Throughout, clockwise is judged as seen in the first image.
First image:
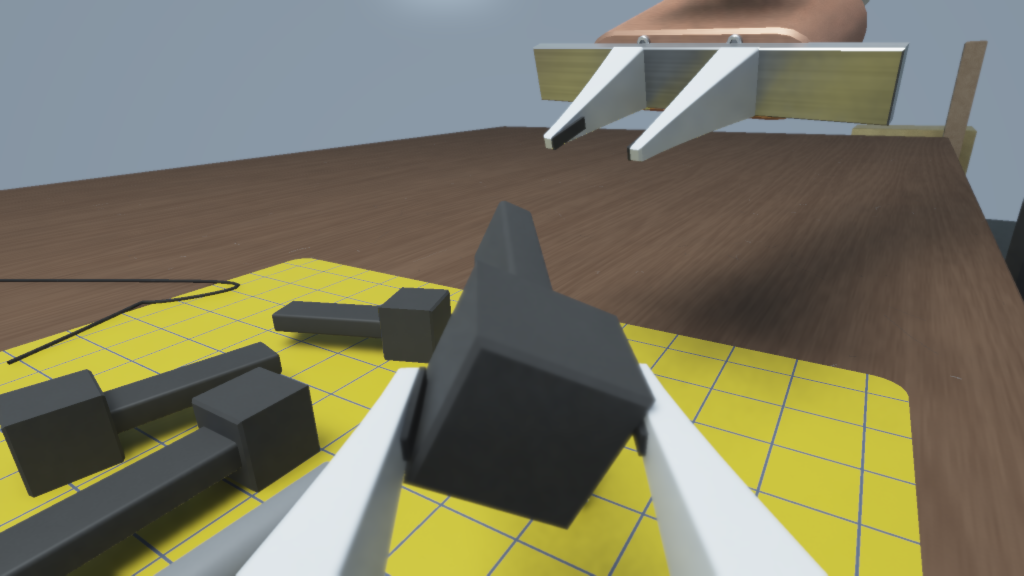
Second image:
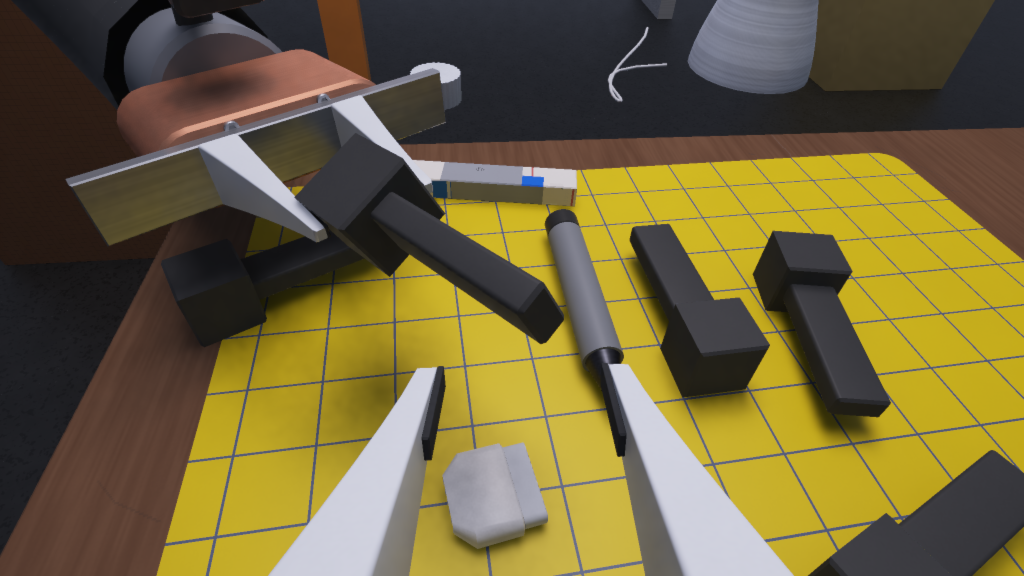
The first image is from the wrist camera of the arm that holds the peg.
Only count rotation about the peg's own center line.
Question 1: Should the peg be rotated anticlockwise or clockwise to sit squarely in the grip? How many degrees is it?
26° anticlockwise

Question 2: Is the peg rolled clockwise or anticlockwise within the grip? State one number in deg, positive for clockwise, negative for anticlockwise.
26
